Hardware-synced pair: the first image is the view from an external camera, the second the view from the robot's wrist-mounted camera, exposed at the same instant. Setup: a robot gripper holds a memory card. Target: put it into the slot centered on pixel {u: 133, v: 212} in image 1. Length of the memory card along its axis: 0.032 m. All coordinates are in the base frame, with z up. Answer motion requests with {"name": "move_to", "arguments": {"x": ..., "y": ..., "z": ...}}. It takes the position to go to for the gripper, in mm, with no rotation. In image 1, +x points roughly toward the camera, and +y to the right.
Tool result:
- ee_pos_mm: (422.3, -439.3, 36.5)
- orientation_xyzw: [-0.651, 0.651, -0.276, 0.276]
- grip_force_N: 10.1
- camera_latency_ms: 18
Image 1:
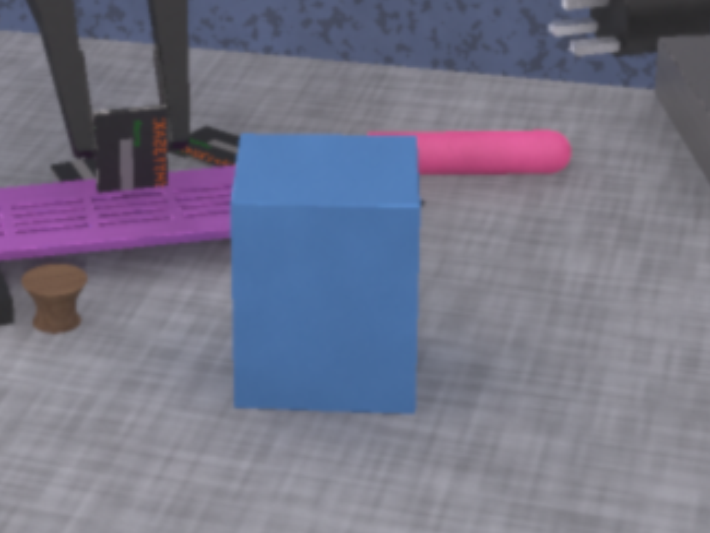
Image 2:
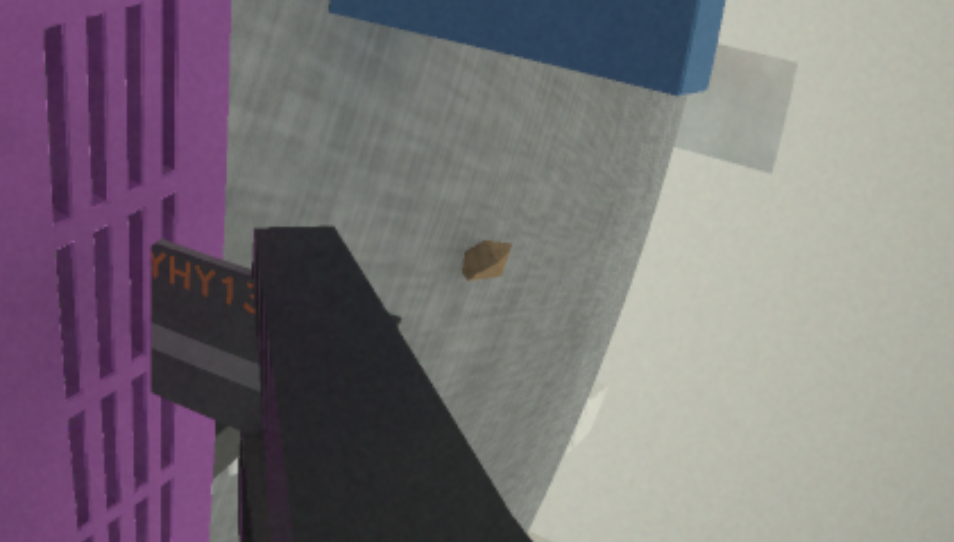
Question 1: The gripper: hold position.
{"name": "move_to", "arguments": {"x": 422.3, "y": -439.3, "z": 36.5}}
